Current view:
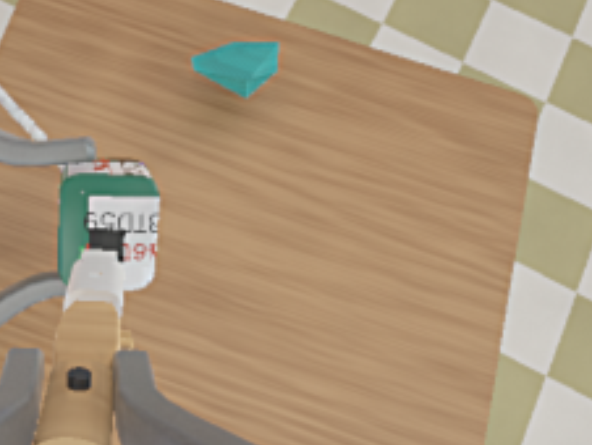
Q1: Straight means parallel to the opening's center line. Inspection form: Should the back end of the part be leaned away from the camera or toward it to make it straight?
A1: The back end should be leaned 2° toward the camera.
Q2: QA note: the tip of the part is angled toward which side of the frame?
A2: Right
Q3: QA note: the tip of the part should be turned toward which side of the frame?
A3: Left
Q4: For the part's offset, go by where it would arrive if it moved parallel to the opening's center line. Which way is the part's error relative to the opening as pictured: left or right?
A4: Left
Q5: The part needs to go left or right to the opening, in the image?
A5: Right
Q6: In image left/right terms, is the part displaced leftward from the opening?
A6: Yes
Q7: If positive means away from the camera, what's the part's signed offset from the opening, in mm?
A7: +1.8 mm
